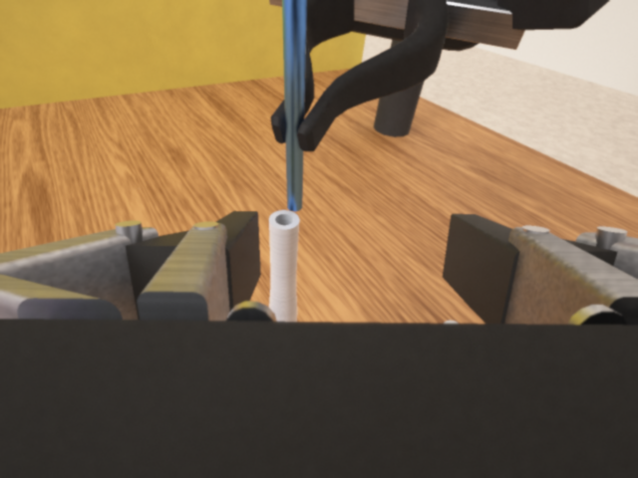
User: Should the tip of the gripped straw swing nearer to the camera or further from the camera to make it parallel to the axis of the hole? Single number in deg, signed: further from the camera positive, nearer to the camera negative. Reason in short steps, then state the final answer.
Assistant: Tip at [294, 206]
50 mm back along its center line: [294, 69]
If it were straight, that would be at [300, 66]
The difference has a component of 3.1 px nearer to the camera
At about 1.05 px/mm, that's 3.1 / 1.05 = 3.0 mm
Its rear end leans asin(3.0 / 50) = 3° that way, so its tip points further from the camera
So: -3

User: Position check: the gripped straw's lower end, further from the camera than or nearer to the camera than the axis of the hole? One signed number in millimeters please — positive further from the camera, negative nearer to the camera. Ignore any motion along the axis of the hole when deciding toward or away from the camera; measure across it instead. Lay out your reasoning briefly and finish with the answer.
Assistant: Tip at [294, 206], hole at [284, 219]
Gap along the axis ≈ 2.0 mm
Pushed straight in, it lands at [294, 210]
Its miss has a component of 9.3 px further from the camera
Scale that way ≈ 1.62 px/mm
Offset = 9.3 / 1.62 = 5.7 mm
So: 5.7

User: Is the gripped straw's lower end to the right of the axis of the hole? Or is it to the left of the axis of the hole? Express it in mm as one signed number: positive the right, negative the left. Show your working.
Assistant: Tip at [294, 206], hole at [284, 219]
Gap along the axis ≈ 2.0 mm
Pushed straight in, it lands at [294, 210]
Its miss has a component of 10.1 px to the right
Scale that way ≈ 2.59 px/mm
Offset = 10.1 / 2.59 = 3.9 mm
So: 3.9

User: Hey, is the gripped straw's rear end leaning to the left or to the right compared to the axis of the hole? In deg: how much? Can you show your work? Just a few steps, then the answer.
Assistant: Tip at [294, 206]
50 mm back along its center line: [294, 69]
If it were straight, that would be at [300, 66]
The difference has a component of 5.7 px to the left
At about 3.57 px/mm, that's 5.7 / 3.57 = 1.6 mm
Its rear end leans asin(1.6 / 50) = 2° that way, so its tip points to the right
So: 2° left
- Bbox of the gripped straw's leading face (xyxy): [287, 201, 302, 211]
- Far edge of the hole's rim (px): [284, 213]
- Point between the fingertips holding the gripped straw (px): [290, 138]
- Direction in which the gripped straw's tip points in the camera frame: [-0.05, 0.69, 0.72]
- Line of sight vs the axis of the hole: 50°
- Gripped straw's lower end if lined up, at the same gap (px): [284, 215]
